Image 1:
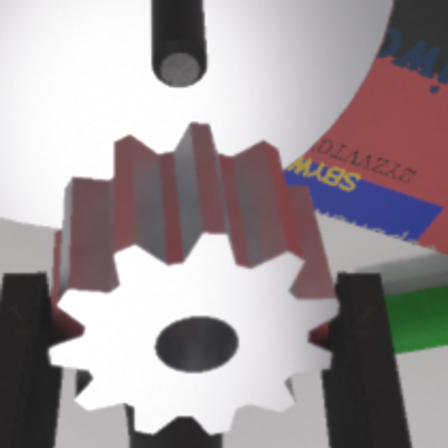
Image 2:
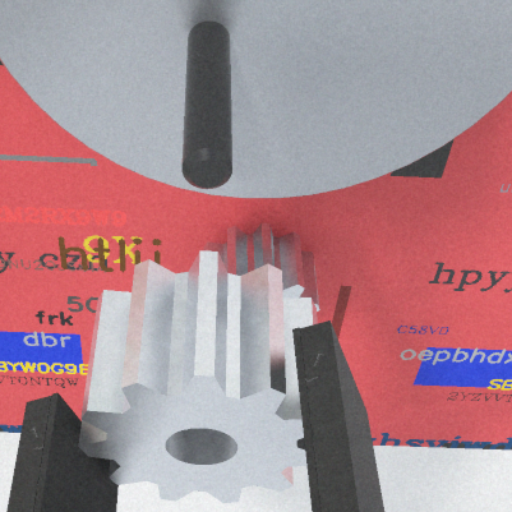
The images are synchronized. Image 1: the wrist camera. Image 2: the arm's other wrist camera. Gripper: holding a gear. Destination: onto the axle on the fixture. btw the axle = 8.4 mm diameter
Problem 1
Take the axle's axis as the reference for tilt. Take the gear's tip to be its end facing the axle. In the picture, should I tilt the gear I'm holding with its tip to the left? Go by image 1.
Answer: No

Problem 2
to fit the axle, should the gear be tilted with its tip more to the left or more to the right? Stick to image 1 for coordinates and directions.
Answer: right

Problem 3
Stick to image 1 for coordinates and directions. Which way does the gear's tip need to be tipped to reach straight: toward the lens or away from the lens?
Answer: Toward the lens, by 3°.
